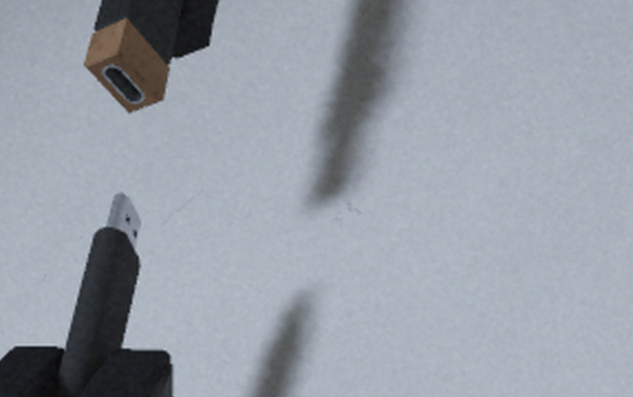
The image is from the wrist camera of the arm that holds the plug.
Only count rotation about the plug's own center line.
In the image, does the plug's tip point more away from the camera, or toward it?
Away
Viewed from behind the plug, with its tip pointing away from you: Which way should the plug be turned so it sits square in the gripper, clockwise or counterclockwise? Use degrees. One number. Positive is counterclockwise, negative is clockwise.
-7
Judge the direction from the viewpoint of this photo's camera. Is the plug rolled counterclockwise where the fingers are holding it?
Yes
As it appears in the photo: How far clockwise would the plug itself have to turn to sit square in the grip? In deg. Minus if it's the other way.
7
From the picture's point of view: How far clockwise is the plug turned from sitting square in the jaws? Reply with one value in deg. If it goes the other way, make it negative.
-7
